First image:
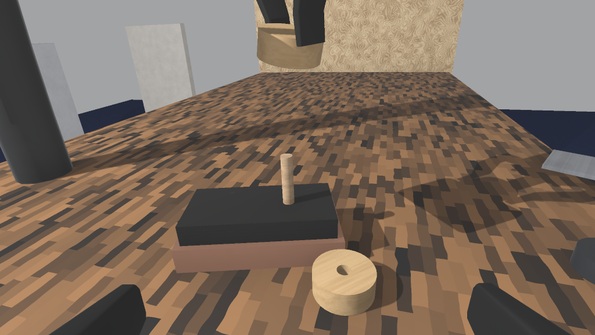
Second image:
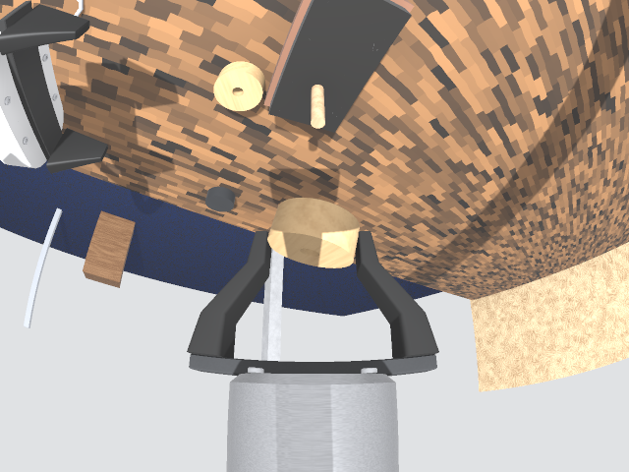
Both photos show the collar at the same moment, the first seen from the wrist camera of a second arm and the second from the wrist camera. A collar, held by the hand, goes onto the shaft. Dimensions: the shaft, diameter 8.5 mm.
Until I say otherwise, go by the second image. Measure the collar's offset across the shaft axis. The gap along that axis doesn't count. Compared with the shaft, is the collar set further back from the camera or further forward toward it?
Further back
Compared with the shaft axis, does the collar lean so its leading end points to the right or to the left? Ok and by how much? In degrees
right, 13°
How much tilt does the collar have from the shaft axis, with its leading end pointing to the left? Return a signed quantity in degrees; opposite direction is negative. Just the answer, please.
-13
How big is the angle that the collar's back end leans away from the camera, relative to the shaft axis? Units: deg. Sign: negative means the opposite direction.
4
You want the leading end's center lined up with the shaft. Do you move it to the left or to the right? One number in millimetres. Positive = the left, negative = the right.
-0.5
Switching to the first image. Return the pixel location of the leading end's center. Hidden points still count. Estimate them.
(288, 58)
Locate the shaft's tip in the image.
(286, 155)
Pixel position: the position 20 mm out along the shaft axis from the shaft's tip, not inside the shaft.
(284, 127)
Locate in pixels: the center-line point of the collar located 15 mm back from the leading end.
(291, 32)
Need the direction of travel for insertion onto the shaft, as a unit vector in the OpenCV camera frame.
[0.03, 0.91, 0.41]
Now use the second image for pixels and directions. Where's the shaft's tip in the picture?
(318, 123)
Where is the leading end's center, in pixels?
(318, 220)
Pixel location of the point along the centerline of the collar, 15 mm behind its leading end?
(310, 250)
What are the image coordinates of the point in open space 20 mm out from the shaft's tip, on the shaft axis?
(318, 146)
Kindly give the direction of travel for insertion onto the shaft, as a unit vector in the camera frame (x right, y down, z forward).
[0.00, -0.89, 0.45]
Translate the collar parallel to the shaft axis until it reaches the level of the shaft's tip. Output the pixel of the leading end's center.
(317, 129)
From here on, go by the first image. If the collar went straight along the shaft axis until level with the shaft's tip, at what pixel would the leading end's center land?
(292, 154)
